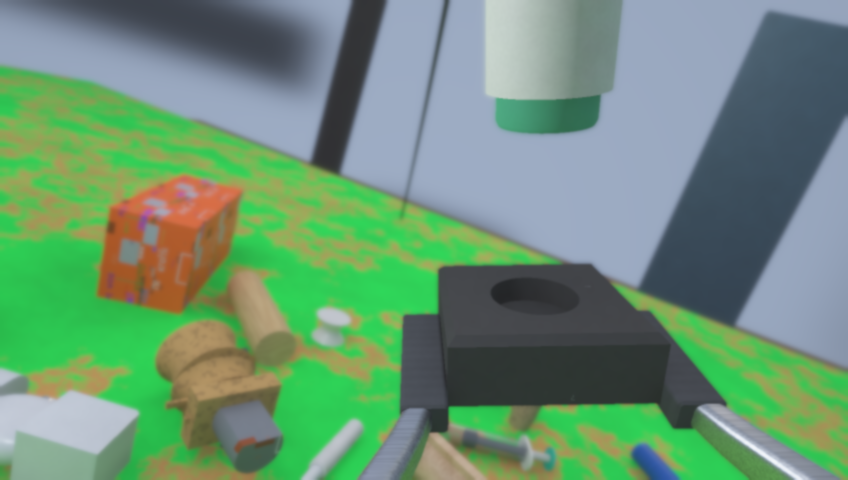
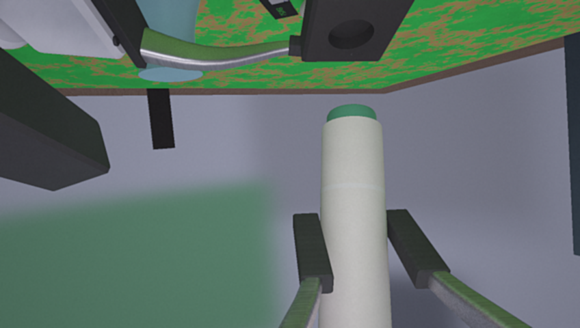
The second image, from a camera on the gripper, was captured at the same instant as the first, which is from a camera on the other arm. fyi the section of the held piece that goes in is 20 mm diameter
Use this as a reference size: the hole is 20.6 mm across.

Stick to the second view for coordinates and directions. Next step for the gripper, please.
Tilt the held piece's rear end 4.8° right and 4.3° away from the camera, pivoting on its tip. Shift the held piece 0.004 m right and 0.003 m away from the camera. Then slide it straight in.
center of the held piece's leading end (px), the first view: [545, 123]
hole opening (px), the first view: [534, 294]
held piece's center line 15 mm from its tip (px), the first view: [549, 43]
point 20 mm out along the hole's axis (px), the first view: [539, 213]
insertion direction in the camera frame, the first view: [0.02, 0.95, 0.32]
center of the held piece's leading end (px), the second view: [351, 115]
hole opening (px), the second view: [350, 35]
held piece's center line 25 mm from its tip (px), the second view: [351, 172]
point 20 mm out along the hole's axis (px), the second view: [355, 74]
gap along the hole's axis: 0.040 m
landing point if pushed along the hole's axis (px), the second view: [341, 33]
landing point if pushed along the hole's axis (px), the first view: [532, 303]

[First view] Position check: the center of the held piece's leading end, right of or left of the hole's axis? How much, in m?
0.000 m
